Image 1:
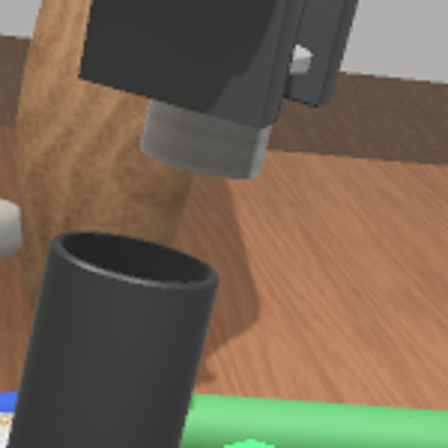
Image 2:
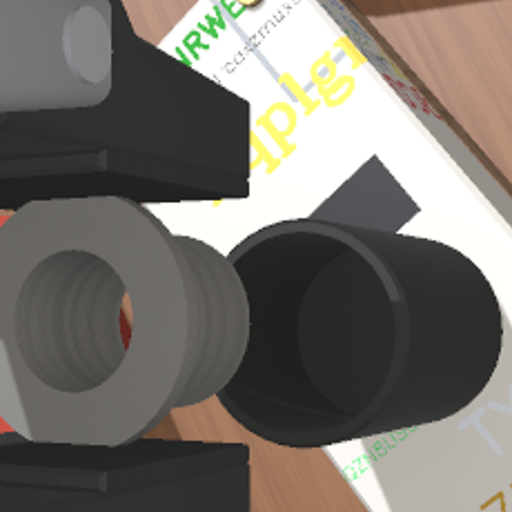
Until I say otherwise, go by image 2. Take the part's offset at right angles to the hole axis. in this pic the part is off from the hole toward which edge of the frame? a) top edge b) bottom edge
a

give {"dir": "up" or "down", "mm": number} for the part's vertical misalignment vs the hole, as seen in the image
{"dir": "up", "mm": 1.3}

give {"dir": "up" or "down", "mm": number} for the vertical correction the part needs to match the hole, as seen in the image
{"dir": "down", "mm": 1.3}

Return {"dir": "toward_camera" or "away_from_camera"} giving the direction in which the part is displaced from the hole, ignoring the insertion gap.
{"dir": "away_from_camera"}

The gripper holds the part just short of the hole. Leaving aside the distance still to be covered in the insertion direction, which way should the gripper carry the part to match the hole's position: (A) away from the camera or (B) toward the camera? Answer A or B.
B
